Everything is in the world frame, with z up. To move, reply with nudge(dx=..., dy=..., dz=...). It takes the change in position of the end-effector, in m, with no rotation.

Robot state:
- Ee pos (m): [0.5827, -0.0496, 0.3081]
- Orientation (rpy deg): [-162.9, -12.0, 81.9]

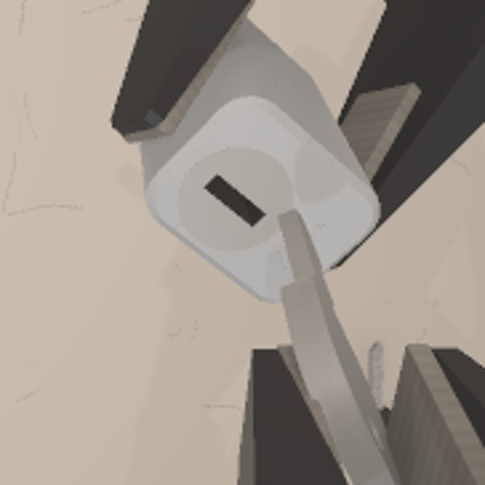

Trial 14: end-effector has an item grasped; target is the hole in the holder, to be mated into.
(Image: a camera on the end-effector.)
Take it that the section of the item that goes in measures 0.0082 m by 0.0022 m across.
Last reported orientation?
[-162.9, -12.0, 81.9]
